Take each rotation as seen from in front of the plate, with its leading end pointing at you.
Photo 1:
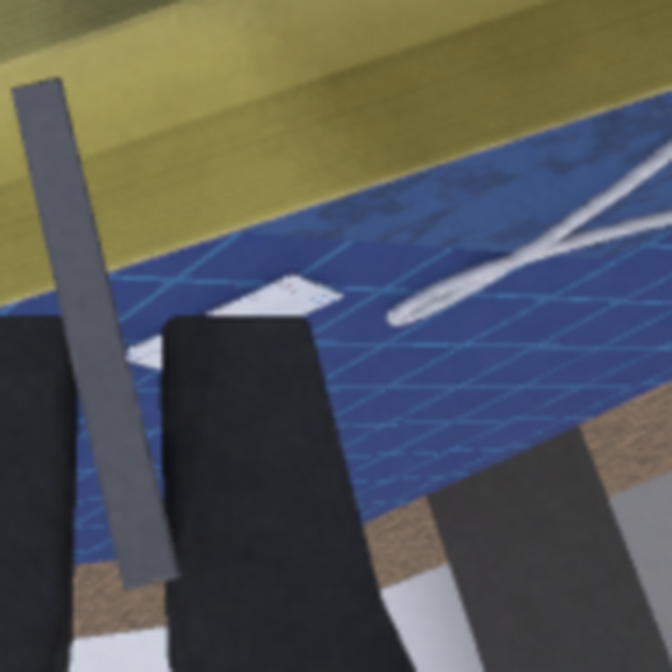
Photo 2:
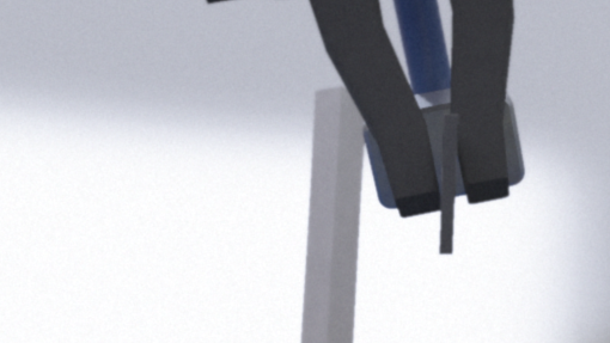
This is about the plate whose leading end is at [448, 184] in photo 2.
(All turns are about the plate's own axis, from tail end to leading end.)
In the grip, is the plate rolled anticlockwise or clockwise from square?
Clockwise
